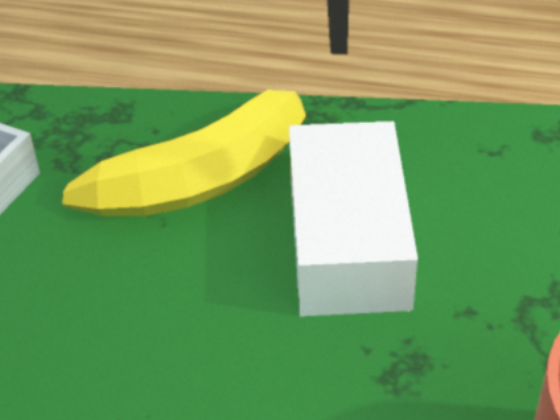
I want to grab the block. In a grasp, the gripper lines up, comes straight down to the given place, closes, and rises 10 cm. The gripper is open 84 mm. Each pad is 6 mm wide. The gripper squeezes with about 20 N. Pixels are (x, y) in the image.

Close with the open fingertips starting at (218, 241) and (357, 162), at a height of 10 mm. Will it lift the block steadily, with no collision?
No
